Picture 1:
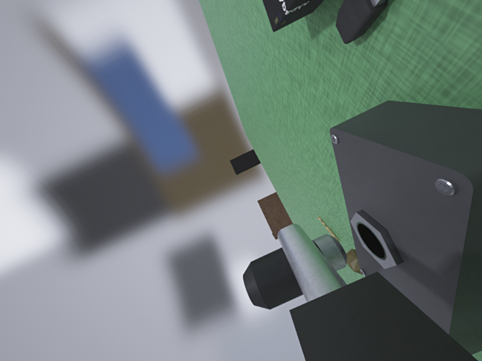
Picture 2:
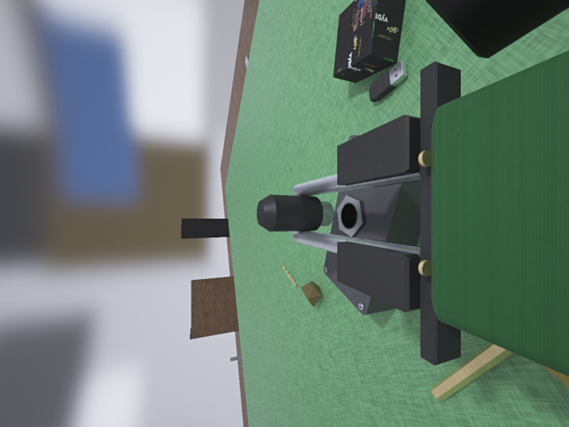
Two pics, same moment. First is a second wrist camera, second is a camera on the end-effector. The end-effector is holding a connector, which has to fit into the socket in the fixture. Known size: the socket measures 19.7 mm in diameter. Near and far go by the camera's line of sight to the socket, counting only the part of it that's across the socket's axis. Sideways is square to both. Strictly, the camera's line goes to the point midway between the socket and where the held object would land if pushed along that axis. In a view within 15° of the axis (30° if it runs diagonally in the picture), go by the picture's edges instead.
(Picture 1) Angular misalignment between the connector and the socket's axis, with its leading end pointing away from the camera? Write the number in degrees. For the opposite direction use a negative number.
0.9
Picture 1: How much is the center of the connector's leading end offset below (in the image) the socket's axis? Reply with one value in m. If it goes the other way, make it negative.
-0.0028
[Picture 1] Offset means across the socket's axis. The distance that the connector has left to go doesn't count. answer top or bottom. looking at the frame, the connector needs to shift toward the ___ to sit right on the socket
bottom
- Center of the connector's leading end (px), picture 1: [339, 247]
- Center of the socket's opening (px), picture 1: [370, 240]
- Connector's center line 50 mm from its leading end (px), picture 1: [258, 285]
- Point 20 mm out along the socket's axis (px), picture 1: [336, 255]
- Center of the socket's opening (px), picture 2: [348, 215]
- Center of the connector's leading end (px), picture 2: [329, 213]
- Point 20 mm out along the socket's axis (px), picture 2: [326, 215]
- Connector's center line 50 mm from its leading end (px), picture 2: [268, 213]
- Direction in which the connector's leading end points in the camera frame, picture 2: [0.92, 0.01, 0.39]
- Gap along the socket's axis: 0.0159 m
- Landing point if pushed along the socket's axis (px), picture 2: [346, 213]
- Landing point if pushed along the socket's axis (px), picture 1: [366, 235]
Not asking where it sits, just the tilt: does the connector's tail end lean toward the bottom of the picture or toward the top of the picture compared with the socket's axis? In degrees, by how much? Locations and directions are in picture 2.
Up, 0.4°
